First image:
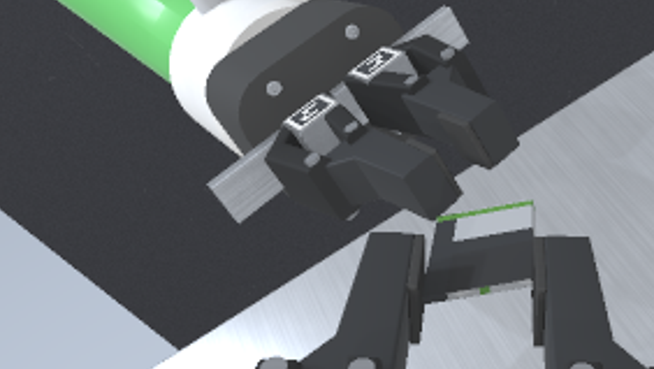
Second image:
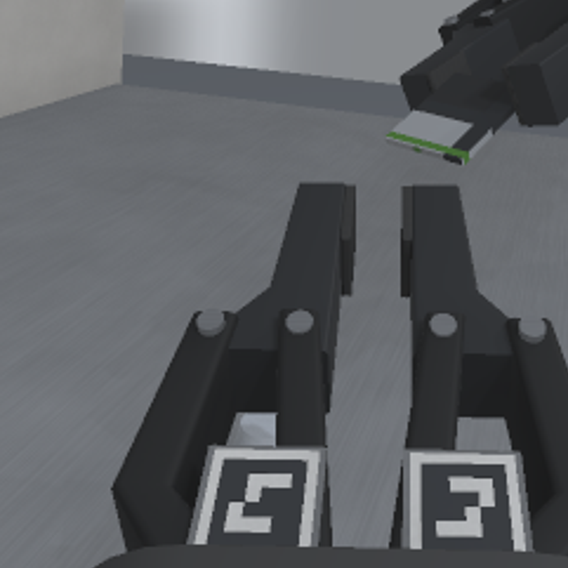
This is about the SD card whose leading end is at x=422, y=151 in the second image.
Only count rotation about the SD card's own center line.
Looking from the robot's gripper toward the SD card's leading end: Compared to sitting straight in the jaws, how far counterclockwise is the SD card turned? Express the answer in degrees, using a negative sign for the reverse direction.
+14
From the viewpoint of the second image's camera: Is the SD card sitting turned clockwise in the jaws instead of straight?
yes
